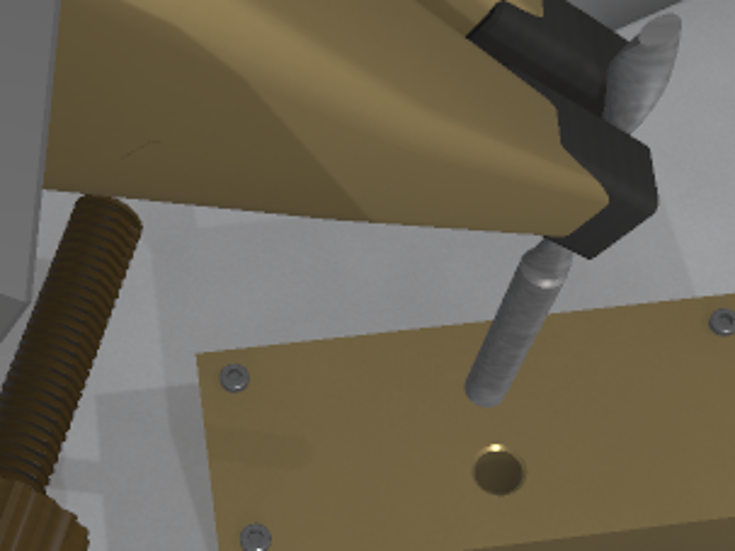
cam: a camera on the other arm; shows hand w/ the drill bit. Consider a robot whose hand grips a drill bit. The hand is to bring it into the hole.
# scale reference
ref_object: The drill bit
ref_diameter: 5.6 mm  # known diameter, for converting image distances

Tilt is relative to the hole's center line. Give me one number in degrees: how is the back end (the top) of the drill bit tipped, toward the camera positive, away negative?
-5°

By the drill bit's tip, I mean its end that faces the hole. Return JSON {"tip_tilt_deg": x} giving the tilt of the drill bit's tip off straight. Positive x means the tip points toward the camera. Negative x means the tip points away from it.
{"tip_tilt_deg": 5}

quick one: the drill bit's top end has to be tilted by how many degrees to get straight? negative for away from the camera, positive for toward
+5°

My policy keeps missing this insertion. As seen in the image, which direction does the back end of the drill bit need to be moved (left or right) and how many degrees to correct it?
Left, 6 degrees

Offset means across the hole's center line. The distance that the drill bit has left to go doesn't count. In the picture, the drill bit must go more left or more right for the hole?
More right

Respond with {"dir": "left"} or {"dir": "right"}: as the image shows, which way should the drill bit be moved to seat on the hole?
{"dir": "right"}
